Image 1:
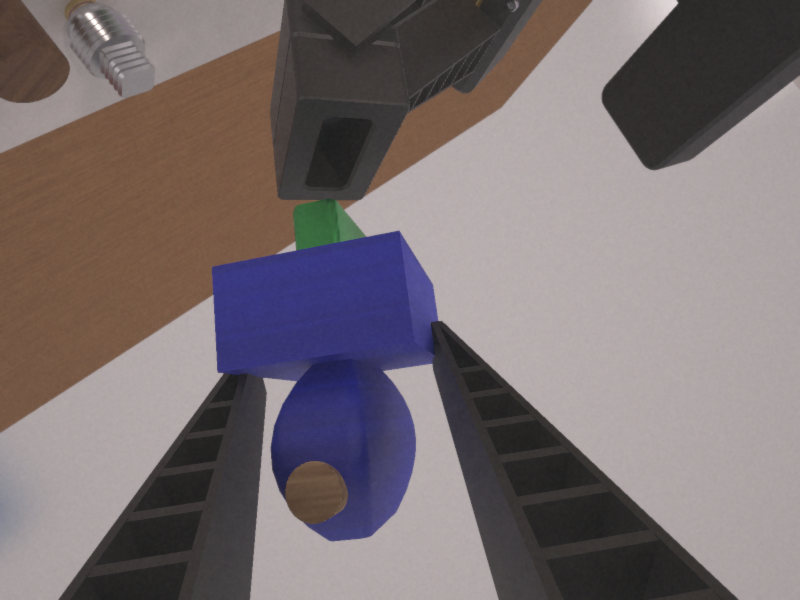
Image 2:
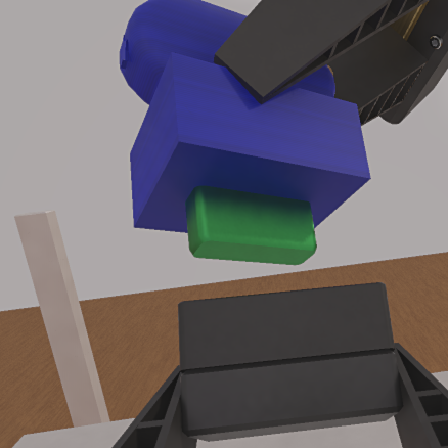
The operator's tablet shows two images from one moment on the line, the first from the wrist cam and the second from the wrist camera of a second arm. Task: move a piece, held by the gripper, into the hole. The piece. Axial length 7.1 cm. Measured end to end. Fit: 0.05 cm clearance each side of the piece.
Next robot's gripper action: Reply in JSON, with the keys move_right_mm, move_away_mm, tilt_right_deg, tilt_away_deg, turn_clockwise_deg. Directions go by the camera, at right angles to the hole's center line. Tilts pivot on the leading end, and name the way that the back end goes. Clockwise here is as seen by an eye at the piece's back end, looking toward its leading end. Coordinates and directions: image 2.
{"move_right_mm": 5.9, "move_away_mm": -1.5, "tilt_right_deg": 2, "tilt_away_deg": 0, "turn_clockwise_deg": 30}
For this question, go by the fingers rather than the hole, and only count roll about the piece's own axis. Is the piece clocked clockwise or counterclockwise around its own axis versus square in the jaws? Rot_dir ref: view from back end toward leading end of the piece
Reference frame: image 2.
counterclockwise
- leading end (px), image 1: (333, 223)
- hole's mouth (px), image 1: (336, 158)
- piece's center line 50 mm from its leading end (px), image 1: (355, 427)
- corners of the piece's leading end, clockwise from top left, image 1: (291, 206), (333, 197), (367, 237), (333, 244)
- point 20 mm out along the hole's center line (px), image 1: (345, 233)
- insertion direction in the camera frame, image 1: [-0.14, -0.96, 0.25]
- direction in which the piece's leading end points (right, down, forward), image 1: [-0.13, -0.97, 0.22]
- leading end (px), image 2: (256, 254)
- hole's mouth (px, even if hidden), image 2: (285, 307)
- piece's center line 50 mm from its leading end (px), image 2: (235, 85)
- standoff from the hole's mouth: 14.7 mm
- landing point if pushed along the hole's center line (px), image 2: (260, 311)
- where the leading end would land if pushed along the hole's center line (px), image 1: (327, 171)
